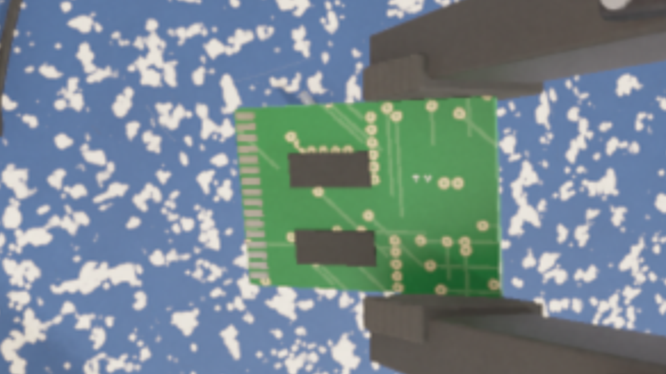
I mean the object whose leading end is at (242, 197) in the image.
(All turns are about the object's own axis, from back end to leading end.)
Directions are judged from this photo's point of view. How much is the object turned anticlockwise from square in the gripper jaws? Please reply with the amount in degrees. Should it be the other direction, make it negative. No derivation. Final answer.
13
